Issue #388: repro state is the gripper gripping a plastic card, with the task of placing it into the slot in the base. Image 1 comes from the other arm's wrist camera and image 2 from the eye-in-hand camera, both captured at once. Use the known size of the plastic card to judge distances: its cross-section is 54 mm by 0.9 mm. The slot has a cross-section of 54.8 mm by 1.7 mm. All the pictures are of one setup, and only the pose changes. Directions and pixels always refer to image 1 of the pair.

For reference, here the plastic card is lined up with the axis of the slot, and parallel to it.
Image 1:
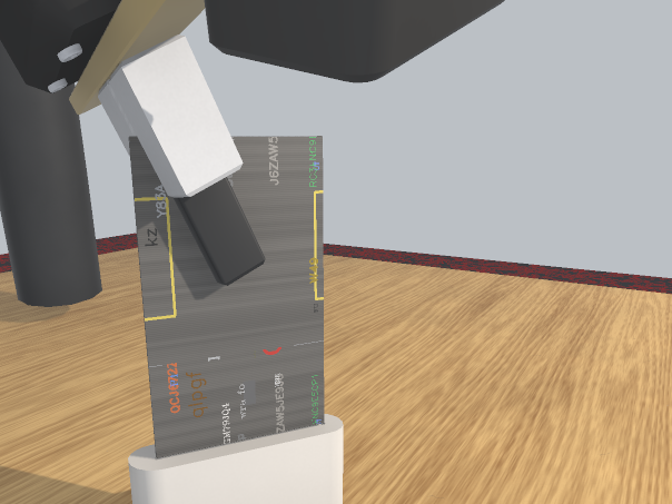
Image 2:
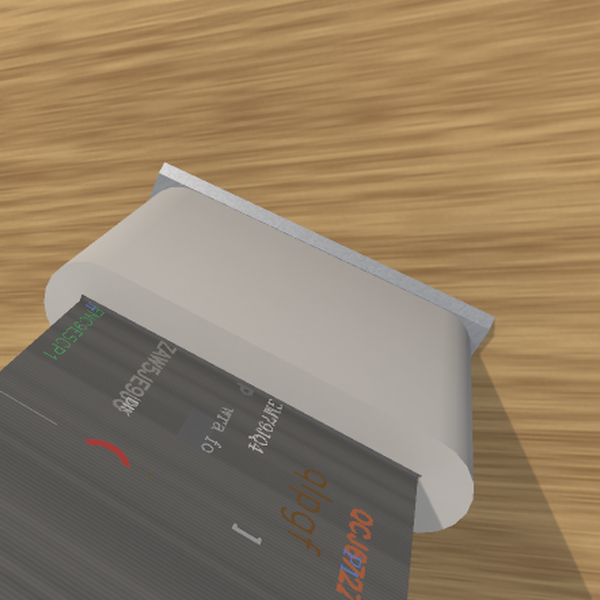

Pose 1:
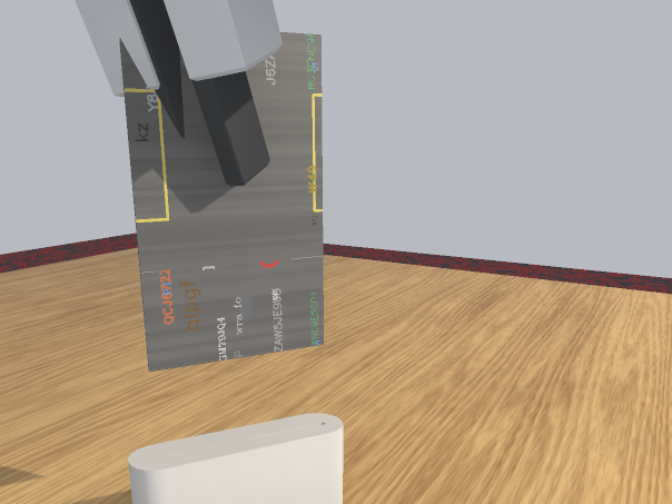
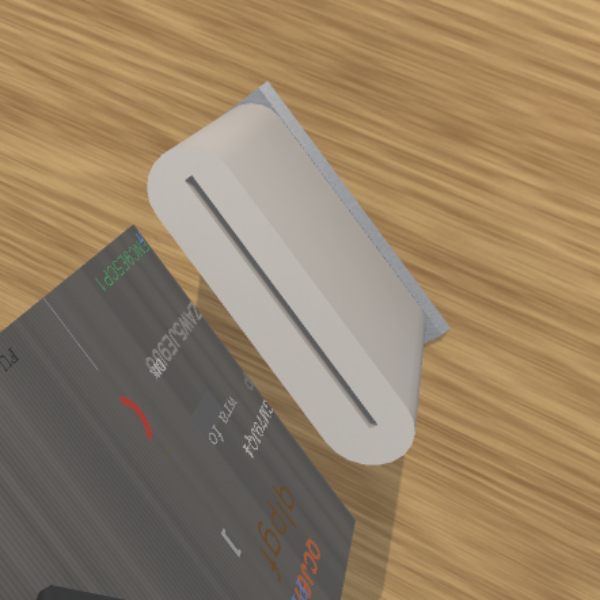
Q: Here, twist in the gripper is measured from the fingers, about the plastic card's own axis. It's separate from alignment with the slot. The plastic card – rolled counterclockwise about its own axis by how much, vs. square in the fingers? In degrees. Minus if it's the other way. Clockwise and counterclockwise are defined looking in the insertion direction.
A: -30.2

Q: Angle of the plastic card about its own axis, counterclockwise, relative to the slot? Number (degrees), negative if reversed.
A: 0.0

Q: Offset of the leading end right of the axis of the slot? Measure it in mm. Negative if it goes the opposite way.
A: 0

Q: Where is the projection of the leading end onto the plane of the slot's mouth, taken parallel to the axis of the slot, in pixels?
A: (244, 439)
